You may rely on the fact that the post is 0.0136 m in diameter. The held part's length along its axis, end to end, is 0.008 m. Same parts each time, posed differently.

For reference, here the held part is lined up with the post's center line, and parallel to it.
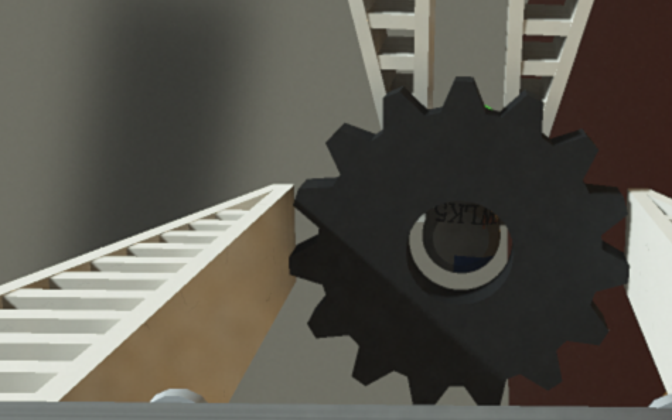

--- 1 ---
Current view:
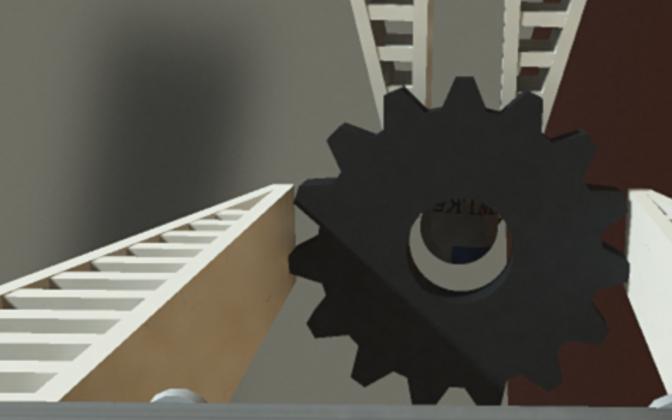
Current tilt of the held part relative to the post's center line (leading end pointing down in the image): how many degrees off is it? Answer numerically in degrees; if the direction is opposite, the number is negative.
0
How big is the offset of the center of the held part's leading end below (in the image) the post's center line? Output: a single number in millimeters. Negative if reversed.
1.6
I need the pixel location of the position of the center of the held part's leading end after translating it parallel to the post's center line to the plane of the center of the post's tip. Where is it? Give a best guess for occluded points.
[461, 237]
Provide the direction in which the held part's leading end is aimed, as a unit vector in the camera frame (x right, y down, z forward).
[-0.01, -0.14, 0.99]

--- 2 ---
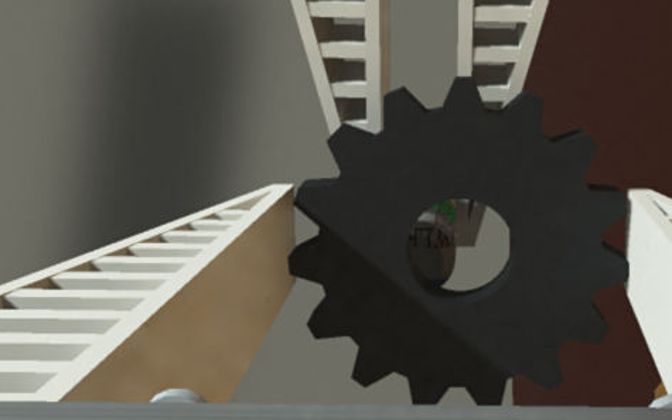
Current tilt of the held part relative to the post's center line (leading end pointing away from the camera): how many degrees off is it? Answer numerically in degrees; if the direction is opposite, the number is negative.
3
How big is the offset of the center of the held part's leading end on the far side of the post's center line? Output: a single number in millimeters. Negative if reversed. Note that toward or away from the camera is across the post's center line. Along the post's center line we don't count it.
-6.0
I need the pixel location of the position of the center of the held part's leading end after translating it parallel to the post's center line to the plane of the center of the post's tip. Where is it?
[461, 235]
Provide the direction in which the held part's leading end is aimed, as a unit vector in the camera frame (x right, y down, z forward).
[-0.03, -0.16, 0.99]

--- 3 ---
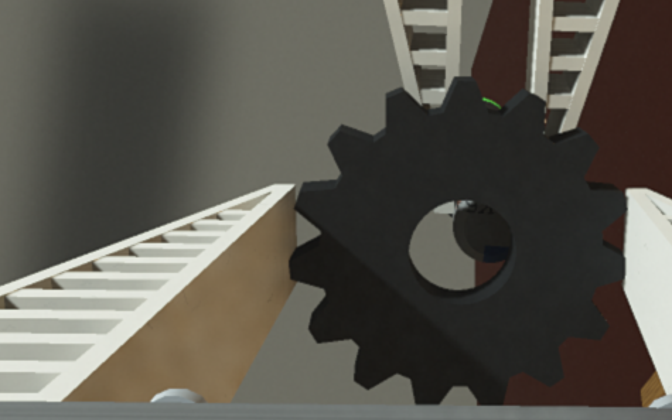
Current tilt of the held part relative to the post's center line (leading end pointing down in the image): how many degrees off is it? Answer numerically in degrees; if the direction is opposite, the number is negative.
1
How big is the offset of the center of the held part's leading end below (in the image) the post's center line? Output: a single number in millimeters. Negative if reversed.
0.3
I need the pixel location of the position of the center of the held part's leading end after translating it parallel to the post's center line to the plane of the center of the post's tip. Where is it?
[458, 231]
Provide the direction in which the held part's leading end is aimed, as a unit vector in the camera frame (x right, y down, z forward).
[-0.10, -0.19, 0.98]

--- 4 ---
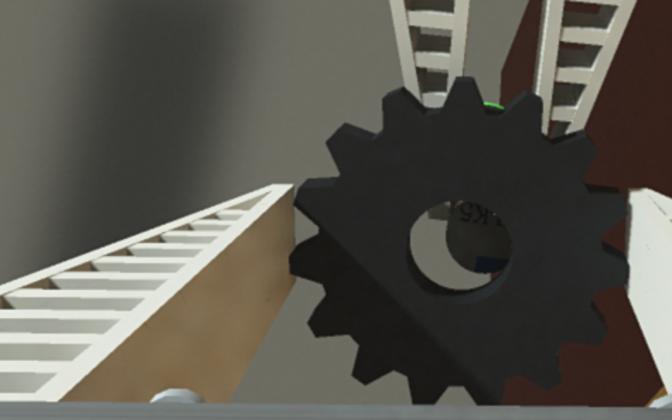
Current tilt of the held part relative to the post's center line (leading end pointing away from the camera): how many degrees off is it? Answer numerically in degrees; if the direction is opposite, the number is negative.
0
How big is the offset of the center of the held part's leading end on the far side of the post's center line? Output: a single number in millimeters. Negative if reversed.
-0.3
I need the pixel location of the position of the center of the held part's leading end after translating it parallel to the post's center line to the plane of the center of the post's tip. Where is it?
[461, 236]
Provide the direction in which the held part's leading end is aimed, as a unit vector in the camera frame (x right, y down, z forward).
[0.01, -0.19, 0.98]

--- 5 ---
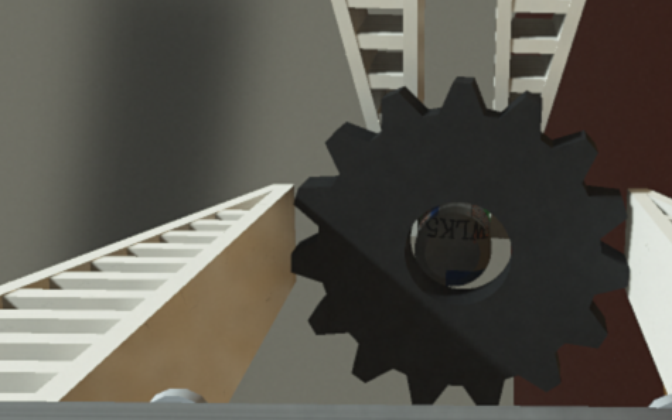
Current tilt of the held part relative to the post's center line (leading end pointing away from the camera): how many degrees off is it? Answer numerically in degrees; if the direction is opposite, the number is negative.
0
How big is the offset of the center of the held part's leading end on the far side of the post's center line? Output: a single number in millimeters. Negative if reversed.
-3.6
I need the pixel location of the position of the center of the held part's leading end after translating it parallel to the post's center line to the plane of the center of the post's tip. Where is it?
[462, 234]
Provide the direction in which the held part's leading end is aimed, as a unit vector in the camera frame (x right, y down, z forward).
[0.05, -0.22, 0.97]

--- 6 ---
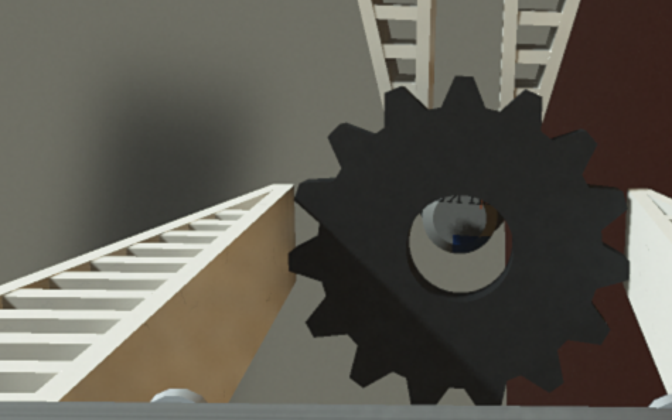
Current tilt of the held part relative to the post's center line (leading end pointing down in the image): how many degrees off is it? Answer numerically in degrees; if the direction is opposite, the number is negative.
0
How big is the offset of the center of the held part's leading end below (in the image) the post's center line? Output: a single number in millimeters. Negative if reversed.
2.8
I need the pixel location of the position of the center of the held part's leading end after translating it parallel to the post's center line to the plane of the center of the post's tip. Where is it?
[462, 233]
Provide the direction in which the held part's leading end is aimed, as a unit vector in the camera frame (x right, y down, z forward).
[-0.01, -0.08, 1.00]

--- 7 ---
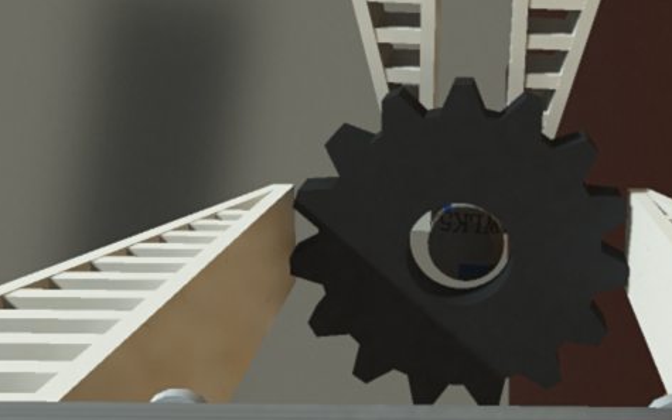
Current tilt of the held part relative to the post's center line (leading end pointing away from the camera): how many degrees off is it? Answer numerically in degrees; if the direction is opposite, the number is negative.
-3
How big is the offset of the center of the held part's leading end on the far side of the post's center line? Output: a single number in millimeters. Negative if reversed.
-2.6
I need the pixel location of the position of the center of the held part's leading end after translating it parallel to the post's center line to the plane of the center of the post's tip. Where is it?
[461, 232]
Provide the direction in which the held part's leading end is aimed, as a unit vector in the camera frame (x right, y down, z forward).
[0.02, -0.24, 0.97]
